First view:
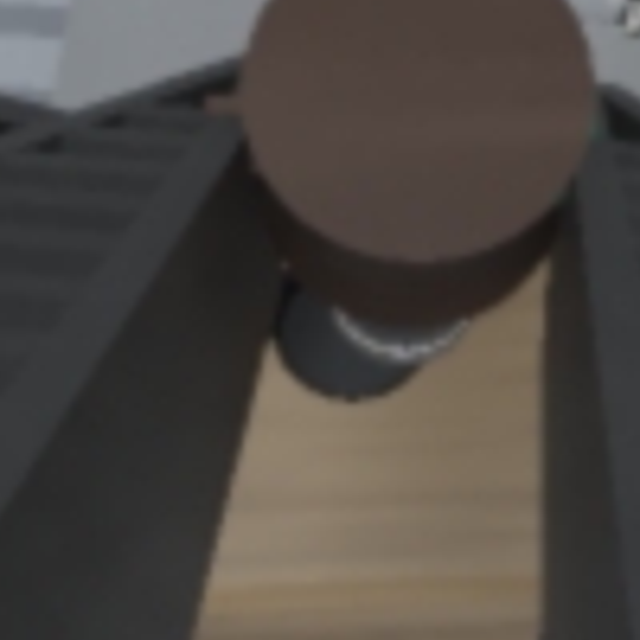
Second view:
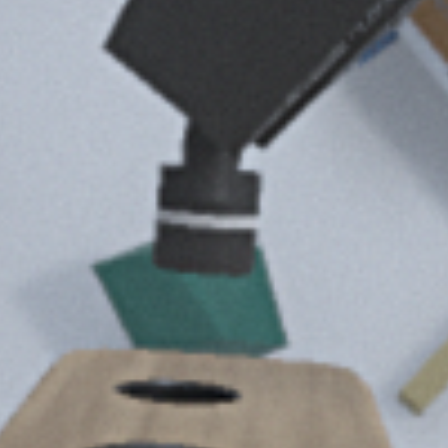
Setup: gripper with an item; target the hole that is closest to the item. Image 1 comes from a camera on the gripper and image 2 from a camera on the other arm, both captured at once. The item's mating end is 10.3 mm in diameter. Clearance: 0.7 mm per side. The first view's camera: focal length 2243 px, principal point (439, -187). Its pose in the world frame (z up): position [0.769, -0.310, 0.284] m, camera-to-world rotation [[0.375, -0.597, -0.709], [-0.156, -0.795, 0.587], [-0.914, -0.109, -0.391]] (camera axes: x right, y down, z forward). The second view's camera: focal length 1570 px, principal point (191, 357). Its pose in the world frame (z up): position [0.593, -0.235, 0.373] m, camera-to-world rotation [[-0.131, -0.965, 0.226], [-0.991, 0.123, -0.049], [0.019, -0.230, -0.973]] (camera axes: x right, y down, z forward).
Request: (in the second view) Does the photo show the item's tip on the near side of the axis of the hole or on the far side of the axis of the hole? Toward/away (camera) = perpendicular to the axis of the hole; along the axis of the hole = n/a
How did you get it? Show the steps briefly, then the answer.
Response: The second view: tip at (202, 270), hole at (178, 391)
The first view: tip at (402, 293), hole at (353, 315)
Let g be the gap along the axis, d the offset away from the second view's camera, and s the offset to the right in the second view
s ≈ 1.7 mm
In the second view it looks 12.3 mm out along the axis: 0.98 g + 0.19 d = 12.3
In the first view it looks 3.6 mm across the axis (right is positive): 1.0 d - 0.05 s = 3.6
Solving: g = 11.8 mm, d = 3.7 mm
Final answer: far side
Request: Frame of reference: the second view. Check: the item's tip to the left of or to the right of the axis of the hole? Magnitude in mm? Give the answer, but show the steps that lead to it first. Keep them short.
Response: Tip at (202, 270), hole at (178, 391)
Gap along the axis ≈ 11.8 mm
Pushed straight in, it lands at (195, 385)
Its miss has a component of 16.6 px right
Scale that way ≈ 9.94 px/mm
Offset = 16.6 / 9.94 = 1.7 mm
Final answer: right, 1.7 mm
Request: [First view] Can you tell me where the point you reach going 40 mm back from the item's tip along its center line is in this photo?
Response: (415, 123)
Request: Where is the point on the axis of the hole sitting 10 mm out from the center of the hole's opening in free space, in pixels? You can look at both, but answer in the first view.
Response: (349, 280)
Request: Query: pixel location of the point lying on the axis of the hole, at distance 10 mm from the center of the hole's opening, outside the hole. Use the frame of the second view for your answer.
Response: (184, 292)
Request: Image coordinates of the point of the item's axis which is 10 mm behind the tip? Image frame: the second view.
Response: (211, 170)
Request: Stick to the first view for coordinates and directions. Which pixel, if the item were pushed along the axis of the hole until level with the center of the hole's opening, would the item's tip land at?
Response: (404, 333)
